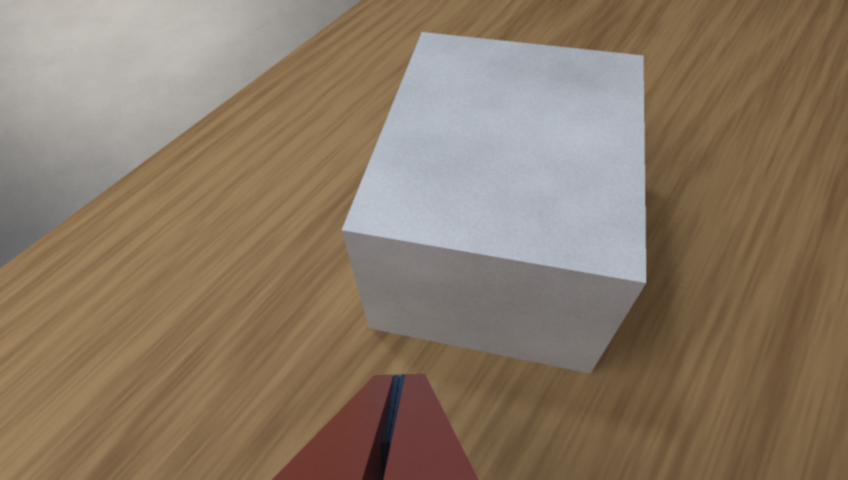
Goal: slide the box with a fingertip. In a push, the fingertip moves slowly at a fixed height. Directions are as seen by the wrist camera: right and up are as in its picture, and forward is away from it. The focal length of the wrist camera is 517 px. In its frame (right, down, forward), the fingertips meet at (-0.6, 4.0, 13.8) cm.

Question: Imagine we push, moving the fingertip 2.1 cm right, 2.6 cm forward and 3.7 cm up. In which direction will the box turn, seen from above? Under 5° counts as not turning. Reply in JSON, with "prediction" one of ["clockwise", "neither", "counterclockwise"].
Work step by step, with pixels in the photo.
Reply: The push goes from (400, 390) to (471, 248).
In the photo, it goes mostly up.
The center of mass is at (502, 195). Projected to the push's height, it's at (504, 183).
The push's line passes through the center of mass.
Pushing up, through the center of mass, slides it with almost no turn.
Answer: {"prediction": "neither"}

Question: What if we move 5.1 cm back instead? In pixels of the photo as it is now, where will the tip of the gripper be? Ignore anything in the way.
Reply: (387, 479)

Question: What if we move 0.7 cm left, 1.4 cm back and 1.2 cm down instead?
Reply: (367, 456)

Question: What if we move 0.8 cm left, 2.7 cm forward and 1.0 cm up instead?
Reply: (379, 333)

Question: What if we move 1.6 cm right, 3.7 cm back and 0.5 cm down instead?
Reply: (473, 469)

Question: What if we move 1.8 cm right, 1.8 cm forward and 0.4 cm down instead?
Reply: (462, 387)

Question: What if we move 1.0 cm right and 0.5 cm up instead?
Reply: (437, 371)
